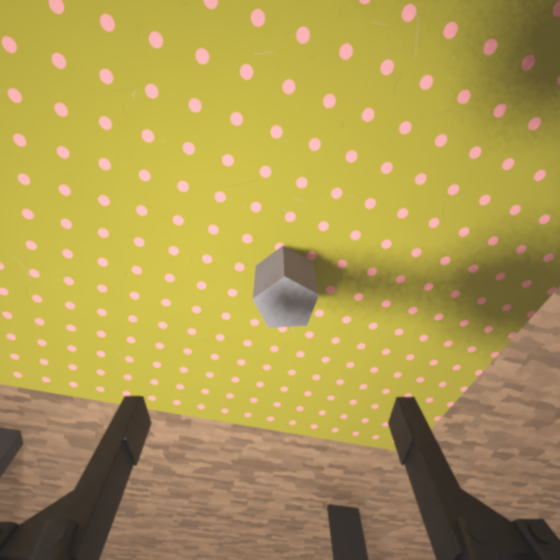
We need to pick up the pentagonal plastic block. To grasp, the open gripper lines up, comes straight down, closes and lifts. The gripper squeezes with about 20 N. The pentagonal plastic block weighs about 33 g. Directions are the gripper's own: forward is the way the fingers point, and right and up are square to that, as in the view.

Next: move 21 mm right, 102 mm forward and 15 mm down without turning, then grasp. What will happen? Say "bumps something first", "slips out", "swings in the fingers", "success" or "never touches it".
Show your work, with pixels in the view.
Open fingertips: [238, 284] and [372, 285]
Their height above the table: 17 mm
Way in: clear.
The fingers overlap it by 21 mm from their tips.
Width at the pads: 37 mm
Once gripped, the pads press on it head-on.
Weight: about 33 g
Center of mass: [285, 287], 1 mm horizontally from the middle of where it's gripped
The pads can hold that.
Answer: success

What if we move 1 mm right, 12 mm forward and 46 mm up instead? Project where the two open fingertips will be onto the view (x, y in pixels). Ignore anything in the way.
[133, 279] and [412, 282]

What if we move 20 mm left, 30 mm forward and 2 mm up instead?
[120, 345] and [323, 346]
